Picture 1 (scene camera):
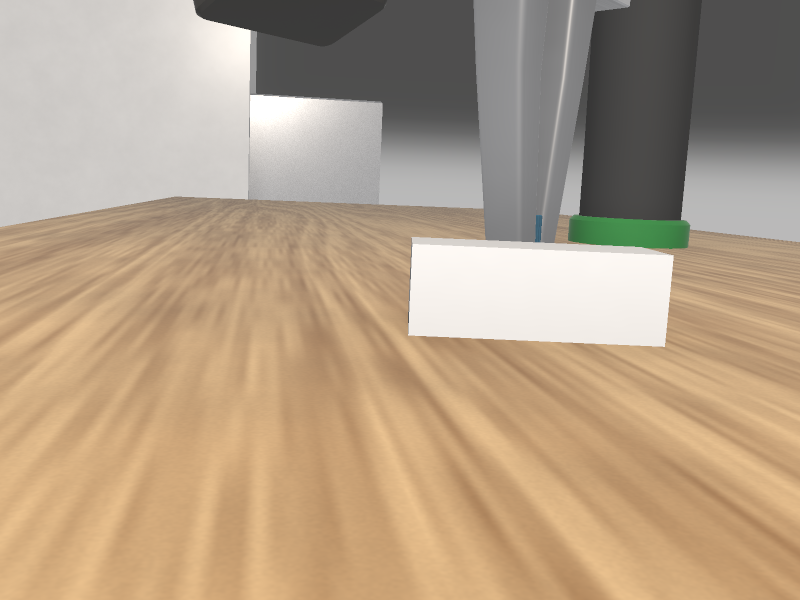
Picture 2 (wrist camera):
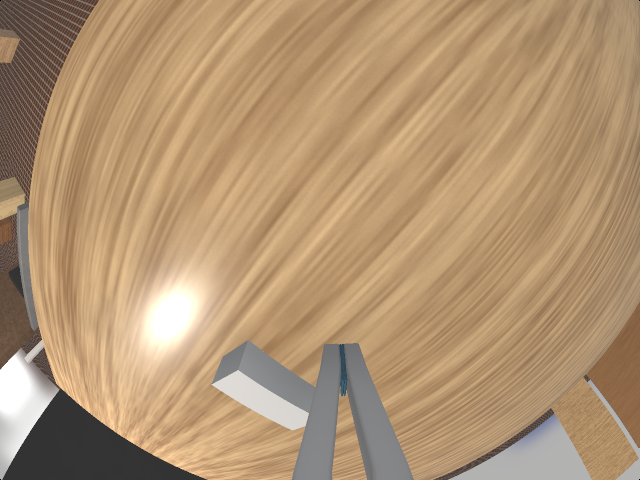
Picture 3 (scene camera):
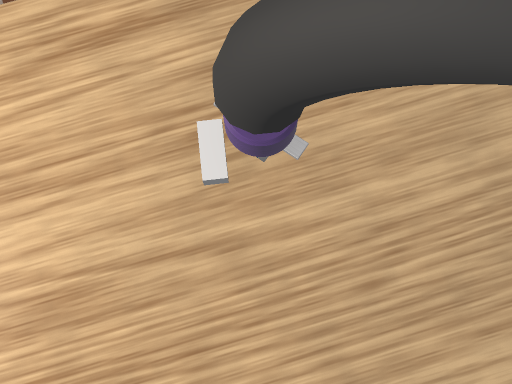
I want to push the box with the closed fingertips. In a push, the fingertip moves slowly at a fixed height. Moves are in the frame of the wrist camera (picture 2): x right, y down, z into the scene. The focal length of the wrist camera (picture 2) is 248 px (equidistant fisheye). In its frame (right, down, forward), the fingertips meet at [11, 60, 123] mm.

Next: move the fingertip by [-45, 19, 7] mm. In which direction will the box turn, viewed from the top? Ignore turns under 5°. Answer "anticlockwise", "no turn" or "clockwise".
anticlockwise

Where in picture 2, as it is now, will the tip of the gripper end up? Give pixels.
[262, 372]

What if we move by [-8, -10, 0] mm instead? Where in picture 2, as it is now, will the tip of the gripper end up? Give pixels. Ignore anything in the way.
[325, 335]

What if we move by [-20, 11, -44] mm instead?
[298, 421]

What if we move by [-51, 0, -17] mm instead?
[239, 363]
